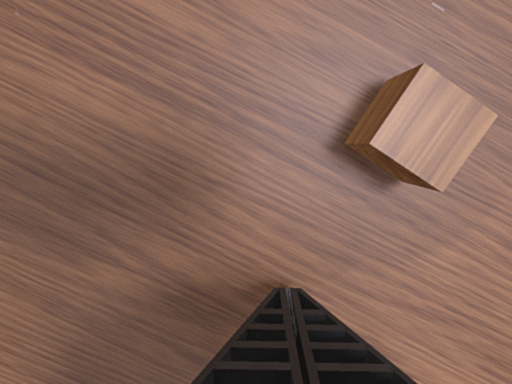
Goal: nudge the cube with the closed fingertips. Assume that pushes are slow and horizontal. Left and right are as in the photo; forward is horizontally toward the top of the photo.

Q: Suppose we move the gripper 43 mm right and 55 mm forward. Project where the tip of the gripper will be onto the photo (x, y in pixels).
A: (413, 153)

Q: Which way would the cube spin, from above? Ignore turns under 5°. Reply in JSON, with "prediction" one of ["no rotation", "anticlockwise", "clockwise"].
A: {"prediction": "anticlockwise"}

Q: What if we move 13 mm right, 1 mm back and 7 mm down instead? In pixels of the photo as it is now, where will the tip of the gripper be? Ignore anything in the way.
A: (316, 296)

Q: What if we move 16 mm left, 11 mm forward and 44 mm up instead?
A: (237, 347)
